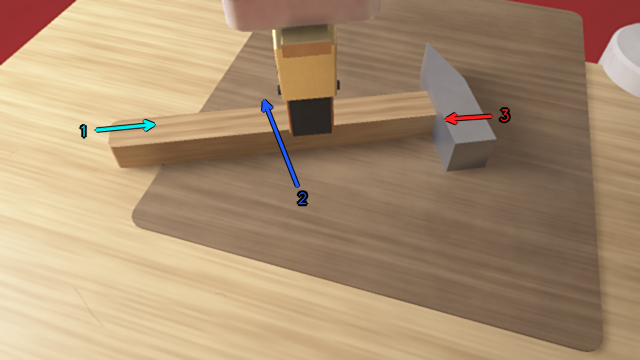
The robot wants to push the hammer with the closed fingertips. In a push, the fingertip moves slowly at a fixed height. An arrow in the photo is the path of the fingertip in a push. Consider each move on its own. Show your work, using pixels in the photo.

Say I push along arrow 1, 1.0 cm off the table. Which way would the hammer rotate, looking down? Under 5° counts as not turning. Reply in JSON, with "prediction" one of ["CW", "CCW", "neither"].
Center of mass: (429, 113)
Path: (97, 130) to (153, 124)
Looking along the push, its line passes 2.2 cm left of the center of mass.
The fingertip meets that side 88° from head-on, so it slides along it, and the force ends up near the center of mass.
Answer: {"prediction": "neither"}

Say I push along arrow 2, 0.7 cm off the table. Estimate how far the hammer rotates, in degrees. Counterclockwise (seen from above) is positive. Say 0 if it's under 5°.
Center of mass: (429, 113)
Path: (297, 185) to (264, 101)
Looking along the push, its line passes 11.3 cm left of the center of mass.
Pushing on the left turns it clockwise.
Answer: -25
